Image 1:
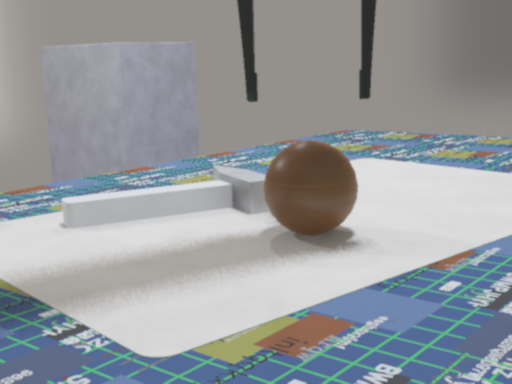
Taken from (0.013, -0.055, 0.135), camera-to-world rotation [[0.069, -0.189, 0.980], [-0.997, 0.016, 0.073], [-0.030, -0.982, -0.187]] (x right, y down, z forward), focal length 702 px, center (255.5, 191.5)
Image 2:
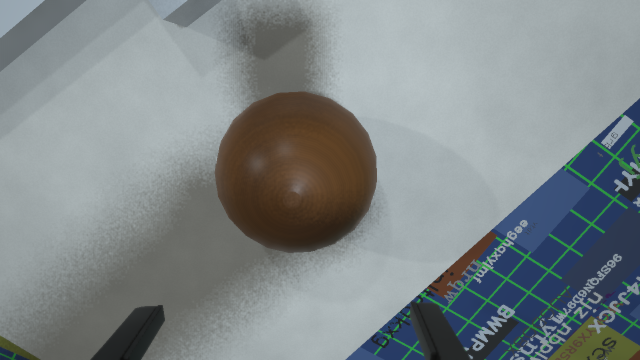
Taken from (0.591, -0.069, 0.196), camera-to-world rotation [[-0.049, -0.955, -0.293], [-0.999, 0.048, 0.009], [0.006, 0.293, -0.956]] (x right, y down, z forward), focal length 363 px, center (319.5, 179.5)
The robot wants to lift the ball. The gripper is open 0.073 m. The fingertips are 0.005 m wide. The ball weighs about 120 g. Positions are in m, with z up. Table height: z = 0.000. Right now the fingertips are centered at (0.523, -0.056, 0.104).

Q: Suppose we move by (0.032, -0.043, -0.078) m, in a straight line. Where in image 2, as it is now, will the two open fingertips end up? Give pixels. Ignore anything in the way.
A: (309, 145) and (462, 143)

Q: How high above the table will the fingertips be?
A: 0.026 m

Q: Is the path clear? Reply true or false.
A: false

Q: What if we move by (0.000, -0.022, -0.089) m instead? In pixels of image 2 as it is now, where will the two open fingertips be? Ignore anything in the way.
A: (273, 203) and (411, 201)

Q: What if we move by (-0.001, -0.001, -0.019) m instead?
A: (189, 279) and (399, 277)
